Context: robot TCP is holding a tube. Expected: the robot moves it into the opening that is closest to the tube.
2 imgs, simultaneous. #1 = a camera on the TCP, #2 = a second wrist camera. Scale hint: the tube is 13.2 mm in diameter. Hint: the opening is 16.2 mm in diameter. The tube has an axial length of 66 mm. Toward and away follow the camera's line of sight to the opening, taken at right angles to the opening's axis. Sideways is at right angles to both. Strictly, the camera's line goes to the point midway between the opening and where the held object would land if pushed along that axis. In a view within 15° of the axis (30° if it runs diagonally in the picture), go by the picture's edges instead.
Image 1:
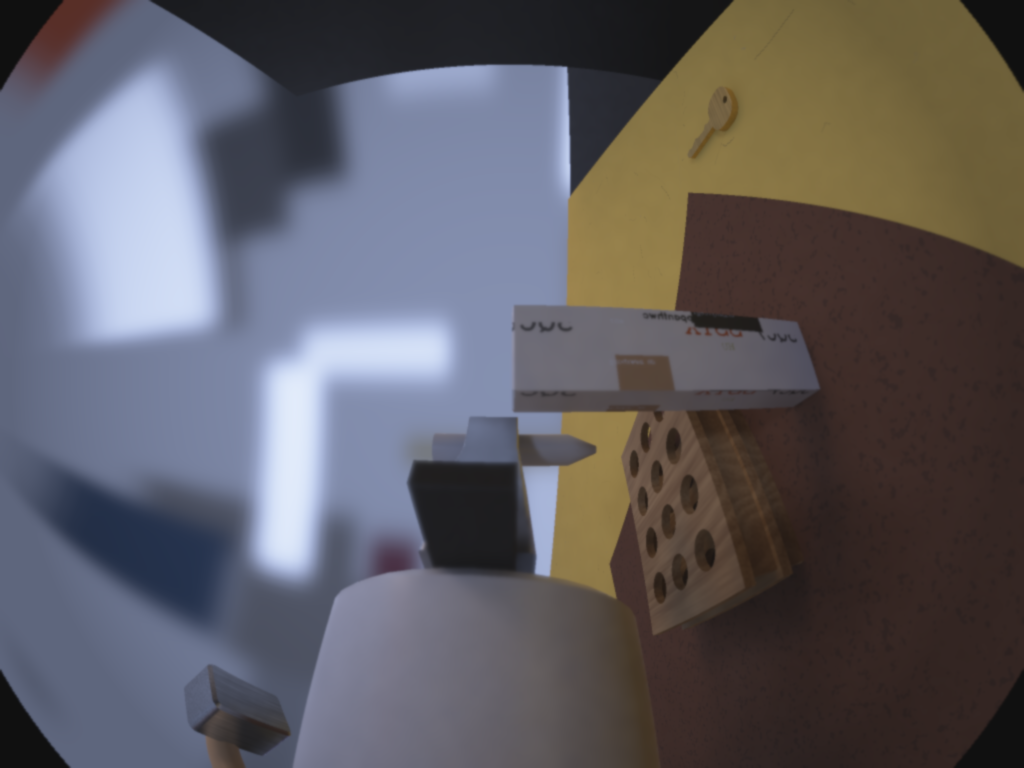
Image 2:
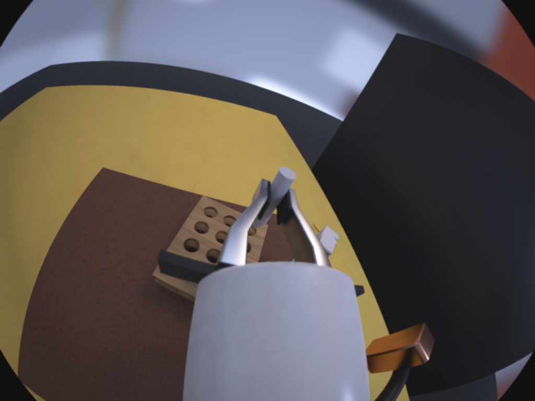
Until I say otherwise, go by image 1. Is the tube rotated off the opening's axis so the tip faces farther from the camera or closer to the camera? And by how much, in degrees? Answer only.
0°

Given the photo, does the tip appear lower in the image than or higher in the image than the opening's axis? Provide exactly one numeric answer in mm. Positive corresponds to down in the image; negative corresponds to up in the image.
0.1
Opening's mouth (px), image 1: [673, 446]
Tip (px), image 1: [595, 449]
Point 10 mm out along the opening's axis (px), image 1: [652, 447]
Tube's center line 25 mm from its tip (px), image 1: [535, 450]
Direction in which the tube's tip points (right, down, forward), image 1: [1.00, 0.01, 0.00]
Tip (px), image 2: [254, 227]
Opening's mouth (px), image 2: [244, 246]
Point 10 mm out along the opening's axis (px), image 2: [247, 241]
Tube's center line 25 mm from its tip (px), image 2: [265, 210]
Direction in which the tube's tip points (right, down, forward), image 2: [-0.39, 0.67, 0.63]
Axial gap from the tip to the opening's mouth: 35.2 mm
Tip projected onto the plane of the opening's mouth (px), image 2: [243, 246]
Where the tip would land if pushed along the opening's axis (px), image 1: [672, 446]
